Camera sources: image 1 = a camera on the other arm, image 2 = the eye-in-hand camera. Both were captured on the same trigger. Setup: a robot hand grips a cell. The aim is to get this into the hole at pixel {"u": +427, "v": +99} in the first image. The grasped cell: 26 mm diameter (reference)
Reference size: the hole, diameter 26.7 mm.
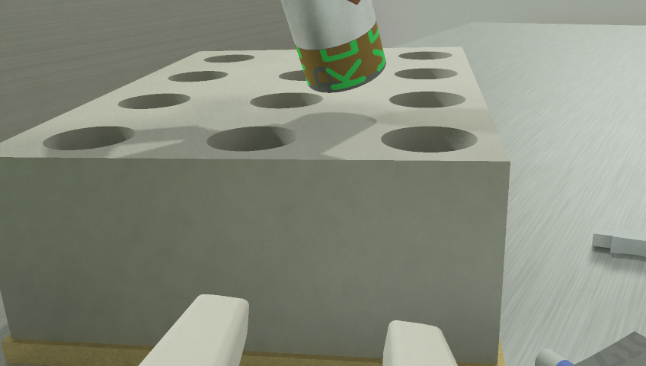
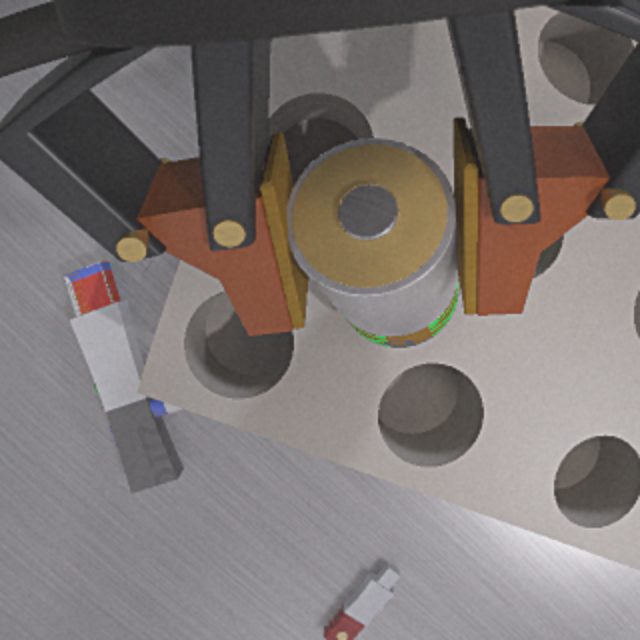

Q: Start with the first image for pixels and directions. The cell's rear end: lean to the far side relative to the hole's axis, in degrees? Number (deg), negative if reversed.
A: -17
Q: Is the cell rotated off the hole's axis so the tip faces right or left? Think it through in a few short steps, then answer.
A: Tip at (346, 72)
20 mm back along its center line: (330, 14)
If it were straight, that would be at (344, 7)
The difference has a component of 13.5 px left
At about 3.26 px/mm, that's 13.5 / 3.26 = 4.1 mm
Its rear end leans asin(4.1 / 20) = 12° that way, so its tip points right
Answer: right
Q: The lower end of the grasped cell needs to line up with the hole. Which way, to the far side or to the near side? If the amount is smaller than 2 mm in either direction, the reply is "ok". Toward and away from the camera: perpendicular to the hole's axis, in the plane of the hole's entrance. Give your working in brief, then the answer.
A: The first image: tip at (346, 72), hole at (427, 99)
The second image: tip at (399, 290), hole at (431, 416)
Let g be the gap along the axis, d the offset away from the first image's camera, and s the offset to the right in the first image
s ≈ -26.8 mm
In the first image it looks 8.6 mm out along the axis: 0.98 g + 0.21 d + 0.01 s = 8.6
In the second image it looks -26.9 mm out along the axis: 0.28 g + 0.77 d + 0.58 s = -26.9
Solving: g = 13.2 mm, d = -19.6 mm
Answer: far side
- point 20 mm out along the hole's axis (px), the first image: (428, 41)
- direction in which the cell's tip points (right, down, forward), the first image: [0.27, 0.78, 0.56]
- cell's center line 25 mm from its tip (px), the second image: (386, 258)
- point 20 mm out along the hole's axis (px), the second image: (445, 437)
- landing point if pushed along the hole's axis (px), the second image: (392, 287)
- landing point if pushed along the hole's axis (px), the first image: (347, 113)
